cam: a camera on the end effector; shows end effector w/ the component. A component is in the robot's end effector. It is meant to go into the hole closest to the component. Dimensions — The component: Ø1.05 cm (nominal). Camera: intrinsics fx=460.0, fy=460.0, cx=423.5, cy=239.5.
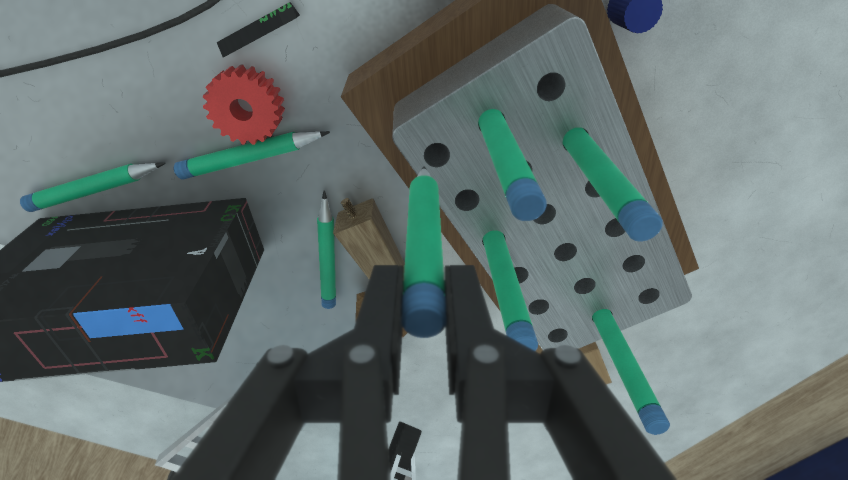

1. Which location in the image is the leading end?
x=424, y=167
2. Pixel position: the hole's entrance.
x=436, y=155
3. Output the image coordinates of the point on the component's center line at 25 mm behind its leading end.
x=424, y=193
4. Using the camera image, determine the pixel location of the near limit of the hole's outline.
x=435, y=142
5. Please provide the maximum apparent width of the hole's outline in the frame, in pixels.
26
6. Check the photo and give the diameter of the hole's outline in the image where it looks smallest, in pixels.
24
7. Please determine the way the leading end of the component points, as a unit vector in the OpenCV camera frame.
[0.00, -0.51, 0.86]
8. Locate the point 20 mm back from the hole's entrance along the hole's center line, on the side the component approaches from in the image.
x=439, y=176
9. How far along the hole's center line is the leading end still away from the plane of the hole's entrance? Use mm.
14.8 mm
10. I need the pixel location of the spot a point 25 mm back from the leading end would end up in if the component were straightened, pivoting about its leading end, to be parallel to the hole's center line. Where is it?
x=426, y=197
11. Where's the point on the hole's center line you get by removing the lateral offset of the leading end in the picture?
x=439, y=170
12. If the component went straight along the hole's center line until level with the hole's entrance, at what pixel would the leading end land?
x=422, y=152
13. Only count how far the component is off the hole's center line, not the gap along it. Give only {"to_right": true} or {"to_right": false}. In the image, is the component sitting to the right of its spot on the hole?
{"to_right": false}
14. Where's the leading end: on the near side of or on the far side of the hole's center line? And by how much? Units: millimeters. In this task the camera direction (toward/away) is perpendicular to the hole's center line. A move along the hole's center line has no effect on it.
2.0 mm to the near side
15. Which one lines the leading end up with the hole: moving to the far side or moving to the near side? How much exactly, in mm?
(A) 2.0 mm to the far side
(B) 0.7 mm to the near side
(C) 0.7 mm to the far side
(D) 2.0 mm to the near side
A
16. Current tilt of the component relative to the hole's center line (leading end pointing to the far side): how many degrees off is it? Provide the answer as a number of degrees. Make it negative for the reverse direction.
4
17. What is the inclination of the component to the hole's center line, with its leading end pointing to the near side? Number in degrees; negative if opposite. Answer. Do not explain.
-4
